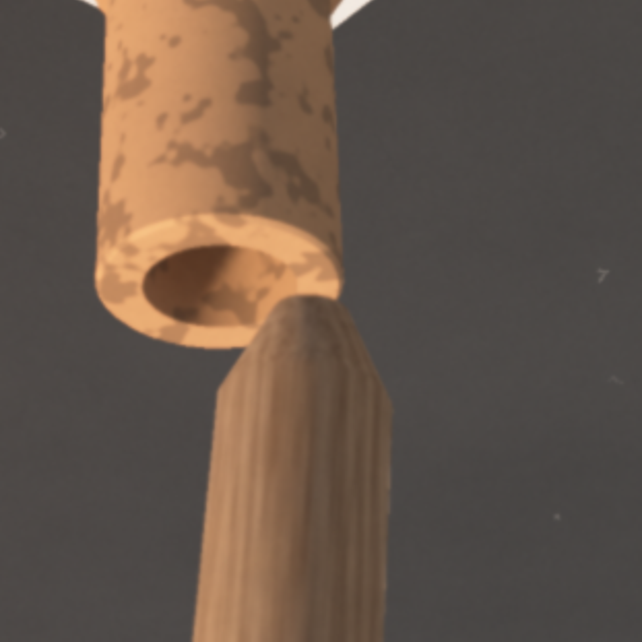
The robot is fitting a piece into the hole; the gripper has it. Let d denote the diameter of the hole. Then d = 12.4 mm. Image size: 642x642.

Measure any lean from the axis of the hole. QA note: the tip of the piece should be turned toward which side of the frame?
Left

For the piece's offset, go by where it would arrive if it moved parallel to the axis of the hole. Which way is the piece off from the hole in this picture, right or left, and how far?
Right, 6.8 mm

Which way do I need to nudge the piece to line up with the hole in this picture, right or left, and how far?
Left, 6.8 mm

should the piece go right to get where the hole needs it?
no

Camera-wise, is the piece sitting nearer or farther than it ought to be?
nearer
